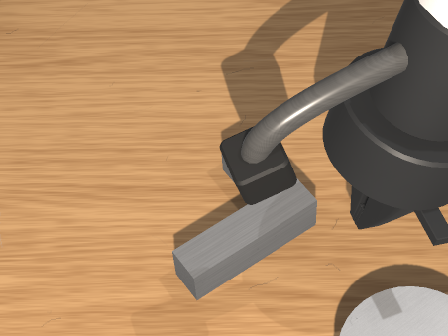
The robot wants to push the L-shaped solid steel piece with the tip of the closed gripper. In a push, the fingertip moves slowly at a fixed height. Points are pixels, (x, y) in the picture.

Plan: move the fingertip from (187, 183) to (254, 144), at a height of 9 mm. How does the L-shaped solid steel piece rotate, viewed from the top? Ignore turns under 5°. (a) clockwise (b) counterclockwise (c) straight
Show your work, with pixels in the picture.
In the picture, it goes mostly right.
The center of mass is at (250, 214).
The push's line passes above the center of mass.
Pushing right, above the center of mass, turns it clockwise.
Answer: a
